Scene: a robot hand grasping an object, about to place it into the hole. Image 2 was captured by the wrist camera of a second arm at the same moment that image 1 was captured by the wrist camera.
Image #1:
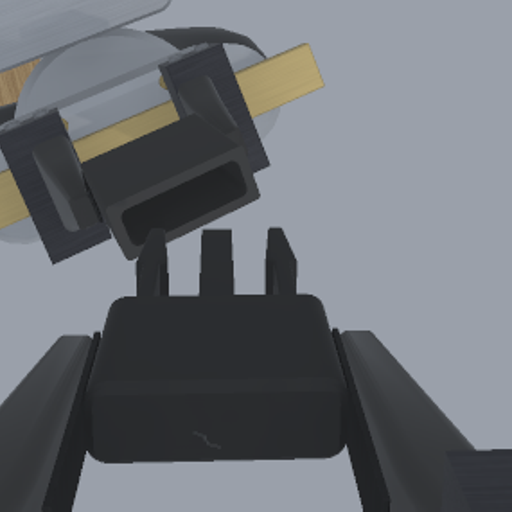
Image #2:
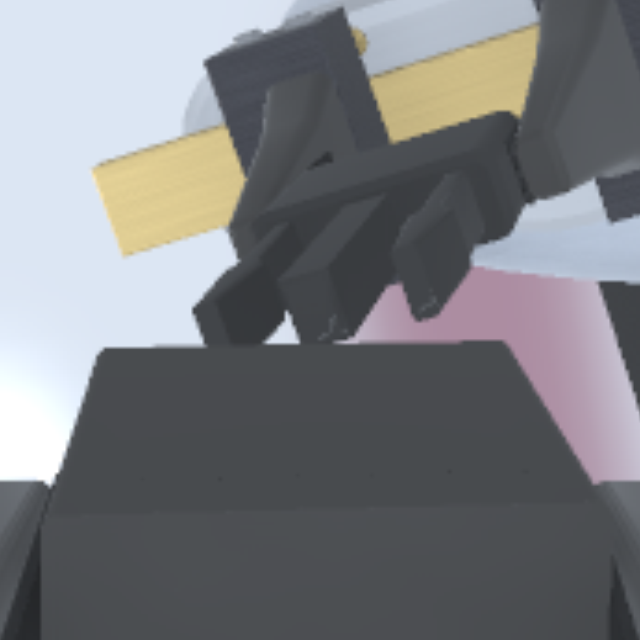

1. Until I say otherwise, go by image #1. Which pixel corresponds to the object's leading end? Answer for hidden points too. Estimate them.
(216, 247)
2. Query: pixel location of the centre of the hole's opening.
(185, 202)
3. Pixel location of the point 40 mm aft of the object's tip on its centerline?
(217, 386)
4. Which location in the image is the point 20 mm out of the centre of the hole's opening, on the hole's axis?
(217, 238)
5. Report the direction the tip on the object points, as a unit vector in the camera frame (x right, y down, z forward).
[-0.04, -0.20, 0.98]
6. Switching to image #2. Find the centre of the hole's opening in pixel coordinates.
(305, 428)
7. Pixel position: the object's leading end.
(313, 311)
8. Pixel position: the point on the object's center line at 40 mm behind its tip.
(405, 194)
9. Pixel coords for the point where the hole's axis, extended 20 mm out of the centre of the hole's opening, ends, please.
(296, 352)
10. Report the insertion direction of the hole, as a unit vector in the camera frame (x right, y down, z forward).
[0.08, 0.07, -0.99]
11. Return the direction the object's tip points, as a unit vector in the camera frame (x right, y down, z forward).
[-0.22, 0.16, -0.96]
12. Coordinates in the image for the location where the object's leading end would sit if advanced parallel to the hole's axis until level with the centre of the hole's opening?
(329, 402)
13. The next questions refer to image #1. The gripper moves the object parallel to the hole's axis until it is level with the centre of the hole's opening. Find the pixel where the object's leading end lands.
(174, 198)
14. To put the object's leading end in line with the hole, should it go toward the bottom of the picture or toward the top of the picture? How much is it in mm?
down, 1.2 mm
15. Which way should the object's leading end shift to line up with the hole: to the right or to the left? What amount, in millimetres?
right, 2.3 mm
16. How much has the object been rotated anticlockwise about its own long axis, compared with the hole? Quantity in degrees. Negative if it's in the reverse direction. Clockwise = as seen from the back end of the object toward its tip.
-20
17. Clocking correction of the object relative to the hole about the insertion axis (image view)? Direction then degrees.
CCW 20 deg
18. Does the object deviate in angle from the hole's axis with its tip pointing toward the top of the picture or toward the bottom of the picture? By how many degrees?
up, 1°
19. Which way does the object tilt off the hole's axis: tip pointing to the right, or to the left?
right
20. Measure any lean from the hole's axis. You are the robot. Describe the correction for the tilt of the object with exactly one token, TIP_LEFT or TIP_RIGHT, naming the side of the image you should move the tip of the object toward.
TIP_LEFT
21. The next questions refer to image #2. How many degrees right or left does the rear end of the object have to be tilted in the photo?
18° left.
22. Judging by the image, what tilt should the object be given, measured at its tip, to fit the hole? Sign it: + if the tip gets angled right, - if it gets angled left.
18°
